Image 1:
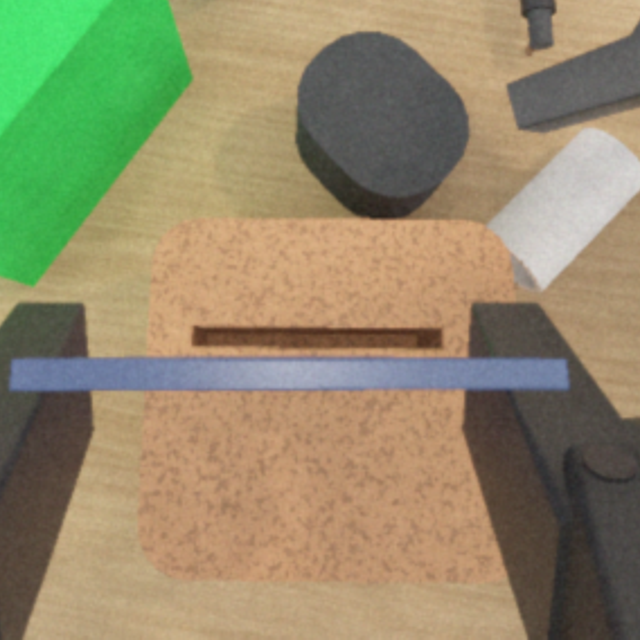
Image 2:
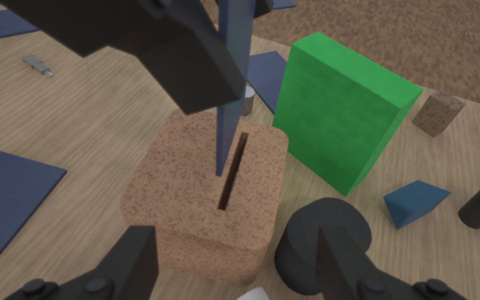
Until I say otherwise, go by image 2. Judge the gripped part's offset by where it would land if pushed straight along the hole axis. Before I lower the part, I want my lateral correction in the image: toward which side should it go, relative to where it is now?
The right.

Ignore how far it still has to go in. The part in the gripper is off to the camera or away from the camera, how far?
Away from the camera, 11.4 mm.

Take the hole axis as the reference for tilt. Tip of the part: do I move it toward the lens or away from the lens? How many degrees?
Toward the lens, 3°
